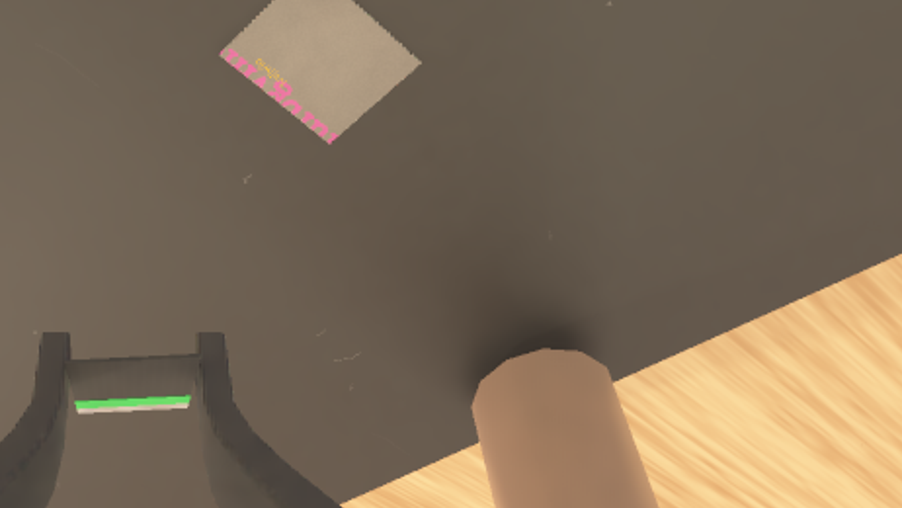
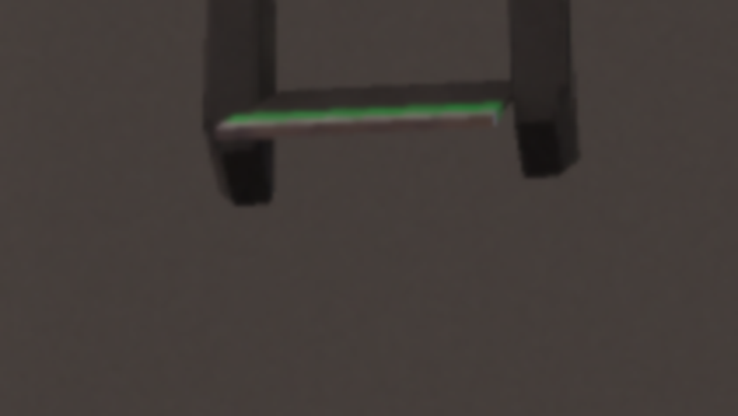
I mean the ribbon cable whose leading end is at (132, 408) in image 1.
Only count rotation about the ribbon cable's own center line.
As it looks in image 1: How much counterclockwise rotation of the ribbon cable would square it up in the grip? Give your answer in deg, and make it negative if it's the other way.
-3
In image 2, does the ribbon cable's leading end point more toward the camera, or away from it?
Toward
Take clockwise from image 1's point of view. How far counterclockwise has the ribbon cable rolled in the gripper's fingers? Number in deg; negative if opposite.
3
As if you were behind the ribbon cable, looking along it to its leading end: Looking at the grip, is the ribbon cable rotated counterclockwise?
Yes
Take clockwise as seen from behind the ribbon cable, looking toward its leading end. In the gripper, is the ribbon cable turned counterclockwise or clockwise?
Counterclockwise
